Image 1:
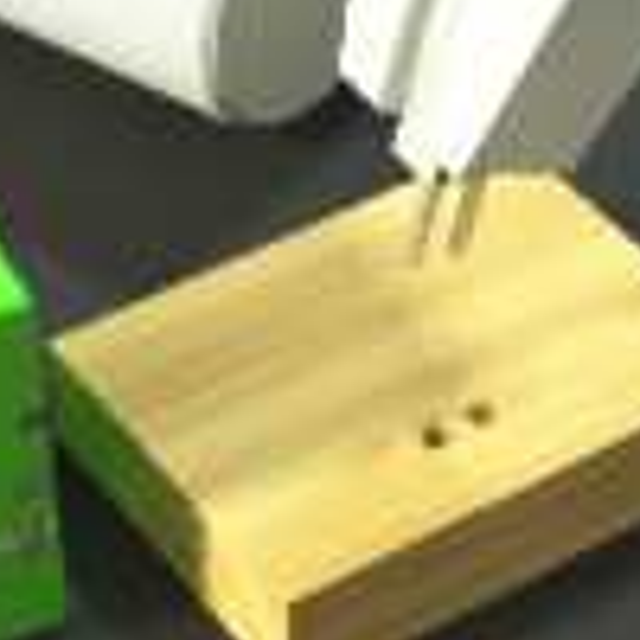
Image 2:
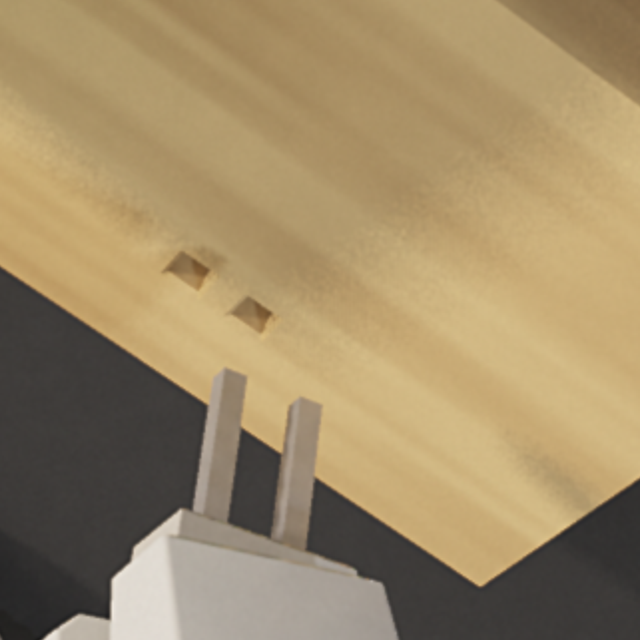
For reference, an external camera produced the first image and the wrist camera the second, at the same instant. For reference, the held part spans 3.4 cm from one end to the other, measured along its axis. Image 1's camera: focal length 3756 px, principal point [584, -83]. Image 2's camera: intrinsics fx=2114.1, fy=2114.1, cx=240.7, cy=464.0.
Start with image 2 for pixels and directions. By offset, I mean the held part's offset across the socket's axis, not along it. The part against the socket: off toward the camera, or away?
toward the camera

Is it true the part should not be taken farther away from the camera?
No

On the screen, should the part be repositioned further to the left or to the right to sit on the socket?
It should be repositioned further to the left.

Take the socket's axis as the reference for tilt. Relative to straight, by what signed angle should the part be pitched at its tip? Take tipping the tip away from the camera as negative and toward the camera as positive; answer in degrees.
-7°

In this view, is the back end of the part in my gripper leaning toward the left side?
No

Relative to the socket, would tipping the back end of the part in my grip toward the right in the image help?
No
